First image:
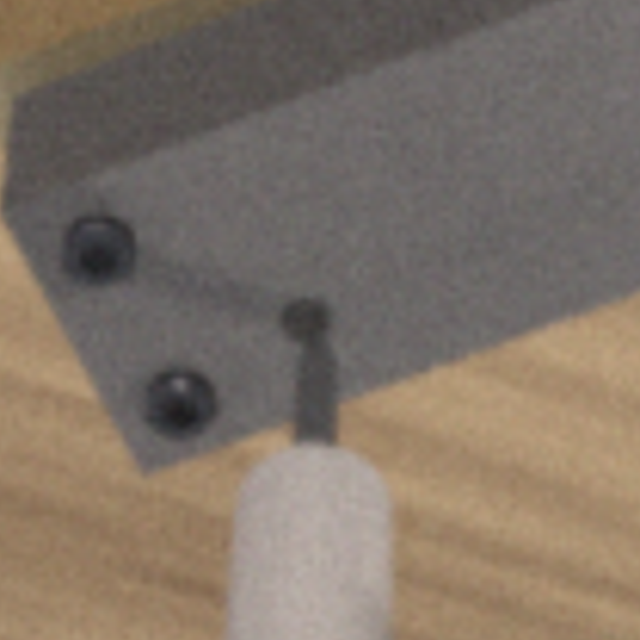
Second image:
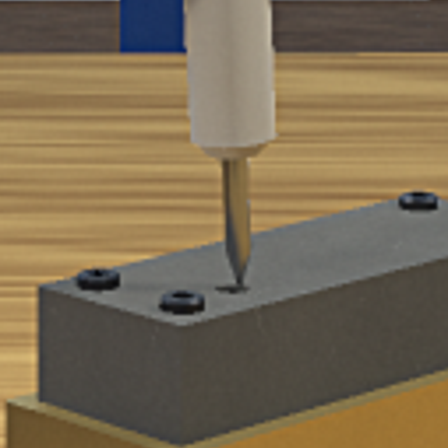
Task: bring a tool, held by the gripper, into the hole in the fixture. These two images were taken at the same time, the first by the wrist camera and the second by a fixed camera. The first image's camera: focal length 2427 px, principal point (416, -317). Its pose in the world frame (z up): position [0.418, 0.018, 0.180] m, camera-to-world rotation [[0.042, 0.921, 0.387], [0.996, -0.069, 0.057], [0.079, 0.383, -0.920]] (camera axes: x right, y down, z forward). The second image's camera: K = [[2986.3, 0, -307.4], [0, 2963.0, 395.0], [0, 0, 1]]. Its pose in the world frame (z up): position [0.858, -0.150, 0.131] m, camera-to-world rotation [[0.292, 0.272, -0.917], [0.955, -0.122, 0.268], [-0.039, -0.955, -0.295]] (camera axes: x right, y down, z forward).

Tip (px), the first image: (319, 325)
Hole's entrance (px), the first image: (306, 322)
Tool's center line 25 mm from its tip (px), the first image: (311, 568)
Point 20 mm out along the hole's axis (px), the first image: (317, 510)
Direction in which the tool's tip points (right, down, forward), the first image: [-0.02, -0.38, 0.92]
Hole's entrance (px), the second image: (232, 288)
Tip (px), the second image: (240, 286)
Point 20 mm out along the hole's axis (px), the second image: (235, 133)
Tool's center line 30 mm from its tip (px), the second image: (229, 53)
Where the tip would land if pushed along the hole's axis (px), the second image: (240, 288)
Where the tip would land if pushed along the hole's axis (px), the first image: (318, 324)

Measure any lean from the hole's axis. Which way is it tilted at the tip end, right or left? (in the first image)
right

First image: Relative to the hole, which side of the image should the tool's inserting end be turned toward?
Left

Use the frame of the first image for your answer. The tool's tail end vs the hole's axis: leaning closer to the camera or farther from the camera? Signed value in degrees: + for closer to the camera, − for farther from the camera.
0

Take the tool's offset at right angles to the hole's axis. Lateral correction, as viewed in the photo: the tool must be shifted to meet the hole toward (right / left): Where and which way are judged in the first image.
Left

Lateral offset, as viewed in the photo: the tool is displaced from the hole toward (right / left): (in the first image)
Right
